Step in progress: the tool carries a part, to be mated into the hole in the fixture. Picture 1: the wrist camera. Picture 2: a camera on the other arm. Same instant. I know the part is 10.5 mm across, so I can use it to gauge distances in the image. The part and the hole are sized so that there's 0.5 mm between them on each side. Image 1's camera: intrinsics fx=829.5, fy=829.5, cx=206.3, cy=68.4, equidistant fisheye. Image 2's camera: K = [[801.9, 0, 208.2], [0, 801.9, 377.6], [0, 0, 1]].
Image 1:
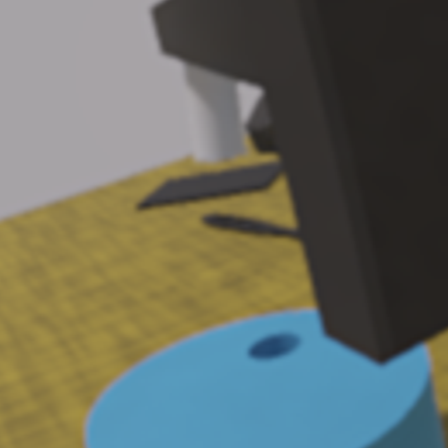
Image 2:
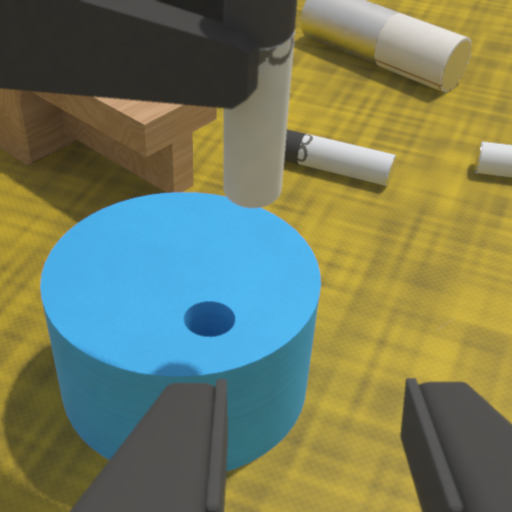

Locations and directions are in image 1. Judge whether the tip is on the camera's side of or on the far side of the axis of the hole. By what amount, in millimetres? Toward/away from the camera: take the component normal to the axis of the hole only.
Far side, 10 mm
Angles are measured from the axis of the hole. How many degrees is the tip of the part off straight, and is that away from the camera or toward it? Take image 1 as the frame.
6.2°, toward the camera
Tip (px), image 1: (221, 158)
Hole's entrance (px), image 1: (274, 346)
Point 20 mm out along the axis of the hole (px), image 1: (251, 258)
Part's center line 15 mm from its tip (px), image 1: (211, 85)
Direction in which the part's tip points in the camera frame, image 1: [0.13, 0.99, -0.01]
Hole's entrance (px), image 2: (209, 318)
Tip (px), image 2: (252, 188)
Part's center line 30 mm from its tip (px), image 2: (258, 39)
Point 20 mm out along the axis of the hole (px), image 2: (209, 247)
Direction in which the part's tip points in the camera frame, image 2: [0.01, 0.54, 0.84]
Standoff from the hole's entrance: 39 mm
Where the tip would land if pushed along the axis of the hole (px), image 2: (244, 341)
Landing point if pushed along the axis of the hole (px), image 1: (266, 327)
